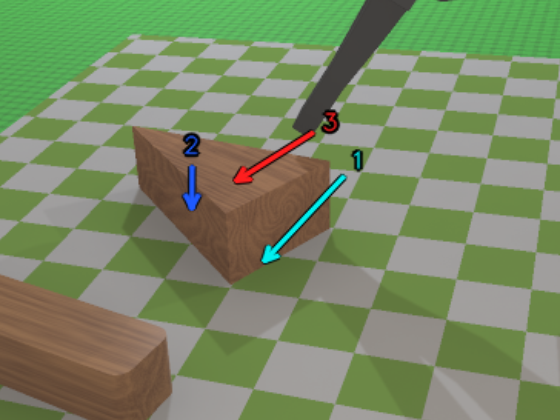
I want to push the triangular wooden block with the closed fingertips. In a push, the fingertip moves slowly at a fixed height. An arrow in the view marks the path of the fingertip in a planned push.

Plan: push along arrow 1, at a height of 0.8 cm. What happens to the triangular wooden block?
It slides, and turns clockwise by about 55° (seen from above).
